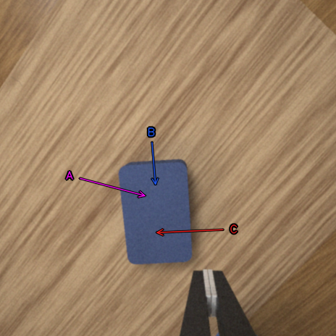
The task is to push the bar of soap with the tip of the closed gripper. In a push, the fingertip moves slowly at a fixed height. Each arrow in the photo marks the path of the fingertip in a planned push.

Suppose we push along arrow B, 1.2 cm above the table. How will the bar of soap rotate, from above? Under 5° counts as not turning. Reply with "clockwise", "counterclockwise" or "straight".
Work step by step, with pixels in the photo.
The push goes from (151, 142) to (155, 184).
In the photo, it goes mostly down.
The center of mass is at (157, 211).
The push's line passes through the center of mass.
Pushing down, through the center of mass, slides it with almost no turn.
Answer: straight
